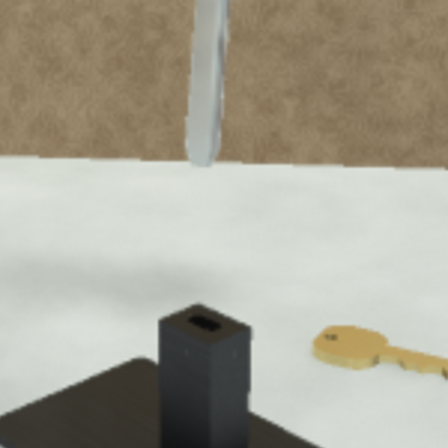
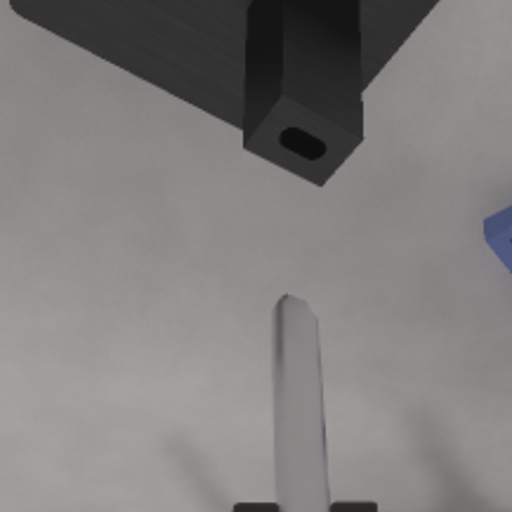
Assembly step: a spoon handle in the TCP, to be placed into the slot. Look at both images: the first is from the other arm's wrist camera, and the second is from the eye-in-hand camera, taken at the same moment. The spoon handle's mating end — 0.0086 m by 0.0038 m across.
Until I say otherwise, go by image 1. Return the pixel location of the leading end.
(200, 166)

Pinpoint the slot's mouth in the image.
(204, 322)

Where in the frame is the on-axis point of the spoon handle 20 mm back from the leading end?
(207, 74)

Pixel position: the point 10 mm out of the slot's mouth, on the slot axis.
(204, 284)

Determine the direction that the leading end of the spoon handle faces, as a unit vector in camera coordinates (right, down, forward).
[-0.05, 0.95, 0.30]

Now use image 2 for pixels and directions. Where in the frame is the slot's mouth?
(302, 143)

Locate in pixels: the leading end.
(293, 302)

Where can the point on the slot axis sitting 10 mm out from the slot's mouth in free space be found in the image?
(302, 184)

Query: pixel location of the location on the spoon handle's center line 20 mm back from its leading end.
(297, 388)

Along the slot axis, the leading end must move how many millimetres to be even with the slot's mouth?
38 mm

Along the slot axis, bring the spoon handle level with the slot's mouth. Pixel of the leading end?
(294, 134)

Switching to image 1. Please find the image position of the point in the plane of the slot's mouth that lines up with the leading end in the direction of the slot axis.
(199, 318)

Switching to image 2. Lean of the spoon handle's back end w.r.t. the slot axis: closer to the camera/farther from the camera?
Closer

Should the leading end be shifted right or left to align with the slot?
Right

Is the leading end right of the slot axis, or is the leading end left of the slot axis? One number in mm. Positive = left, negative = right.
2

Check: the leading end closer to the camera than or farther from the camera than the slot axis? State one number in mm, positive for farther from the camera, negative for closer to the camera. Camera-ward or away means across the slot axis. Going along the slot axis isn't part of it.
-2

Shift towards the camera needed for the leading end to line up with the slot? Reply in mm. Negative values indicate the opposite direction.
-2

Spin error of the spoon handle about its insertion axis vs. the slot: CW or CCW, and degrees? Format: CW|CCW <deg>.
CCW 6

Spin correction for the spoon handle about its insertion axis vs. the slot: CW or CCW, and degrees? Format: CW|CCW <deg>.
CW 6
